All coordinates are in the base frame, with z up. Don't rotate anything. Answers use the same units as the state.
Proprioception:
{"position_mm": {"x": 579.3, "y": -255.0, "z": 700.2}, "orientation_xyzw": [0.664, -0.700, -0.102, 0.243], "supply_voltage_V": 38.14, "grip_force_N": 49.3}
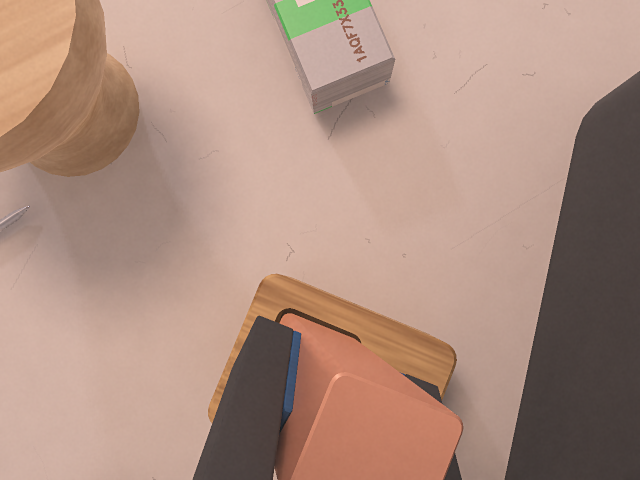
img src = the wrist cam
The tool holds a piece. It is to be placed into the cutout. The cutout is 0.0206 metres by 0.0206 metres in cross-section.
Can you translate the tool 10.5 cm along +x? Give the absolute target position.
{"x": 684.3, "y": -255.0, "z": 700.2}
